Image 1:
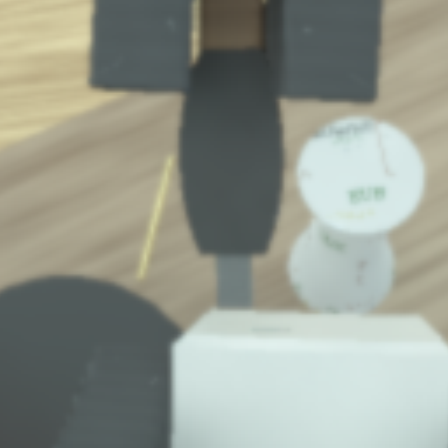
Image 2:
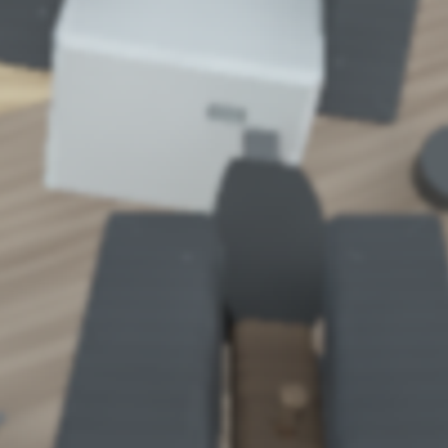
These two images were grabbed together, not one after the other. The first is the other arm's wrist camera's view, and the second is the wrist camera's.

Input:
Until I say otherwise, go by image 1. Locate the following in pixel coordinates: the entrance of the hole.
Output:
[269, 330]
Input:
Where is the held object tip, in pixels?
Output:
[235, 307]
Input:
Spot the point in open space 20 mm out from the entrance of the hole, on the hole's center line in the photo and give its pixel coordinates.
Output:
[276, 127]
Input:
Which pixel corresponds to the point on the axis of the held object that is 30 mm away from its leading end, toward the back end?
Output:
[231, 8]
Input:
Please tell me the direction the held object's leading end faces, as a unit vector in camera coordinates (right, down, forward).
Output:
[0.02, 1.00, -0.07]
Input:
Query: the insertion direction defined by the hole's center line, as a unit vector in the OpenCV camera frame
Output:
[-0.03, 1.00, -0.07]
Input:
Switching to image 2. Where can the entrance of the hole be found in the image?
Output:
[226, 114]
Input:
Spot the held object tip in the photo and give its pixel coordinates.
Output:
[260, 134]
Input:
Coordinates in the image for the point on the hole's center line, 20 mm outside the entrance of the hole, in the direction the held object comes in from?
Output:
[216, 262]
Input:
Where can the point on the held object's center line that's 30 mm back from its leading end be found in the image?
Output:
[273, 385]
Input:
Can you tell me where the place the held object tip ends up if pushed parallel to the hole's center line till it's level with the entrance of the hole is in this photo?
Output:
[260, 121]
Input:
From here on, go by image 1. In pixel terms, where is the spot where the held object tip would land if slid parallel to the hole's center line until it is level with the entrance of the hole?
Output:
[234, 328]
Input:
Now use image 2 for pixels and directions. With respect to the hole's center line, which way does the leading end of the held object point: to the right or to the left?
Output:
Left
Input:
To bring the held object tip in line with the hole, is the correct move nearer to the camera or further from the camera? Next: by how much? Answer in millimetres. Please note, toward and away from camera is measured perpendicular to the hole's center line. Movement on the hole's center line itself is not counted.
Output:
Nearer, 0.8 mm
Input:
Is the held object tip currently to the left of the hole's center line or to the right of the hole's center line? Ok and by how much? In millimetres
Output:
Right, 3.4 mm
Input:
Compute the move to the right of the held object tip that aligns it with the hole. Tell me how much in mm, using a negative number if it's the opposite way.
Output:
-3.4
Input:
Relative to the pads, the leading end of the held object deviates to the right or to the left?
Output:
Left
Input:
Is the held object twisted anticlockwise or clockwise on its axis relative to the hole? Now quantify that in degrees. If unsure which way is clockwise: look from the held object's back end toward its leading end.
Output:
Can't tell exactly from this view: somewhere between 16 degrees clockwise and 22 degrees anticlockwise. A closer look or another angle would help.
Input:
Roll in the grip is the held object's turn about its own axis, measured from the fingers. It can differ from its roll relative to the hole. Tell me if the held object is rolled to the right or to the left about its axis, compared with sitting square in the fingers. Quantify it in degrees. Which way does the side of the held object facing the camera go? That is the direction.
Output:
Unclear from this view: probably between 1 degree right and 39 degrees right. A closer look or another angle would help.
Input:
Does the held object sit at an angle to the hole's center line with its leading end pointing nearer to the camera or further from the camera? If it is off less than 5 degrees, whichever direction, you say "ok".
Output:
ok
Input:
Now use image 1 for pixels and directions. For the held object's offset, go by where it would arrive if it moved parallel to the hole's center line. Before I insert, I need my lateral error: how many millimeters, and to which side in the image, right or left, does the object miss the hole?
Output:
3.5 mm, left
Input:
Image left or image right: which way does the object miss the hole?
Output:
Image left
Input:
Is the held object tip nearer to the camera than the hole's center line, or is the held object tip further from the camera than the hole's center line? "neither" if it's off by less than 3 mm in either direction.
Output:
neither
